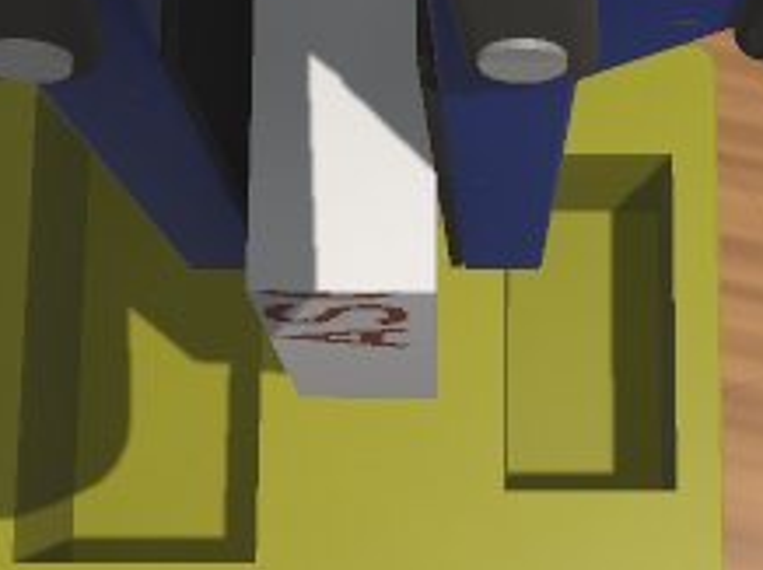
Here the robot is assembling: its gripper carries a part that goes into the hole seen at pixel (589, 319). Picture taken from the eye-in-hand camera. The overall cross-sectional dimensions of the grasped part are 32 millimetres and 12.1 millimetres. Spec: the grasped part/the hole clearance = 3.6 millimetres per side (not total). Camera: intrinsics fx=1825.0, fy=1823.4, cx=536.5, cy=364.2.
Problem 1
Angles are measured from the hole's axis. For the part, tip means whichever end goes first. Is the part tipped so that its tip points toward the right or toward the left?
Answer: Its tip points toward the left.
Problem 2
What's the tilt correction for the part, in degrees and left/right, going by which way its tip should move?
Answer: 3° right
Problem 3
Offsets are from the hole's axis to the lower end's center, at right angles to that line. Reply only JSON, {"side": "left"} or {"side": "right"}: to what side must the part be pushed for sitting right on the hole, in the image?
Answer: {"side": "right"}
